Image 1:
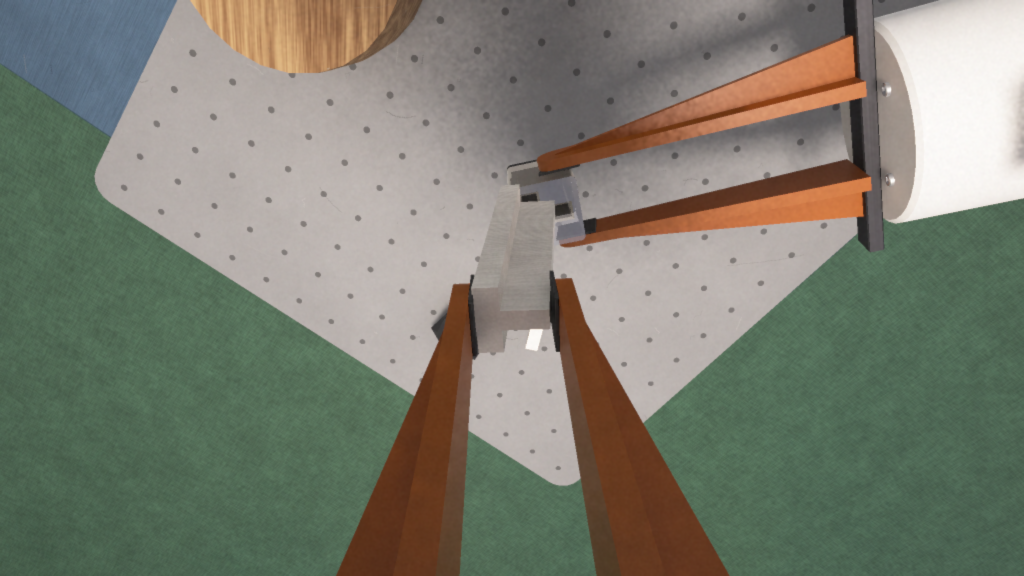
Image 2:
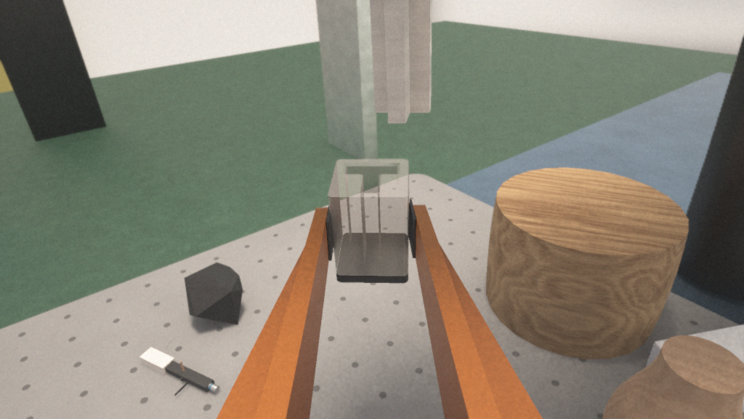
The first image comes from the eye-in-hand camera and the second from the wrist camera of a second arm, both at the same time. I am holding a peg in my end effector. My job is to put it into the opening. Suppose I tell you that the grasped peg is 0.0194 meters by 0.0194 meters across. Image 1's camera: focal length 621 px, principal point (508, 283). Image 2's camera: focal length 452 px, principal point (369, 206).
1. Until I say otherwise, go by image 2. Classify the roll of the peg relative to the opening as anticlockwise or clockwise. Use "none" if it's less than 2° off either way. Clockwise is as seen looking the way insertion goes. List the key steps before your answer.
Across its tip, its midline runs from (373, 114) to (428, 115)
Matched to the opening, that would run from (373, 115) to (428, 113)
So it's rolled about 8° clockwise
=> Clockwise
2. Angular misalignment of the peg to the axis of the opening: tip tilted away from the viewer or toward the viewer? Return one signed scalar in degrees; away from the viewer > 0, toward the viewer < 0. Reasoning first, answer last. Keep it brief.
If it were straight, the peg would be seen about 68° from end-on
It's seen about 74° from end-on
Its tail end leans 74 - 68 = 6° away from the viewer, so its tip points toward the viewer
=> -6
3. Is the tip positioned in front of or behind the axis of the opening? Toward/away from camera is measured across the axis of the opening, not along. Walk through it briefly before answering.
Image 2: tip at (400, 114), opening at (370, 176)
Image 1: tip at (528, 209), opening at (547, 215)
Let g be the gap along the axis, d the offset away from image 2's camera, and s the offset to the right in image 2
s ≈ 11.3 mm
In image 2 it looks 21.1 mm out along the axis: 0.87 g + 0.49 d - 0.02 s = 21.1
In image 1 it looks -6.3 mm across the axis (right is positive): -1.0 d - 0.01 s = -6.3
Solving: g = 21.0 mm, d = 6.2 mm
=> Behind
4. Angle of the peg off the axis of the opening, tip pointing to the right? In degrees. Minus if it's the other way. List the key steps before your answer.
Tip at (400, 114)
30 mm back along its center line: (398, 22)
If it were straight, that would be at (400, 24)
The difference has a component of 1.8 px to the left
At about 3.17 px/mm, that's 1.8 / 3.17 = 0.6 mm
Its tail end leans asin(0.6 / 30) = 1° that way, so its tip points to the right
=> 1
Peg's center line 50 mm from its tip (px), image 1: (520, 266)
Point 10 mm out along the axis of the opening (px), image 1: (549, 223)
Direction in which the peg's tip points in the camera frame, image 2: [0.05, 0.89, 0.46]
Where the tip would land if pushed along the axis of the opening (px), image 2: (400, 168)
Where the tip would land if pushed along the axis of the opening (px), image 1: (526, 193)
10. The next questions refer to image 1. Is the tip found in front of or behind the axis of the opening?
In front
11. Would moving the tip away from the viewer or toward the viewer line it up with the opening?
Away
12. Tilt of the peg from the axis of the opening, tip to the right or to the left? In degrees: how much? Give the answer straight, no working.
Right, 6°
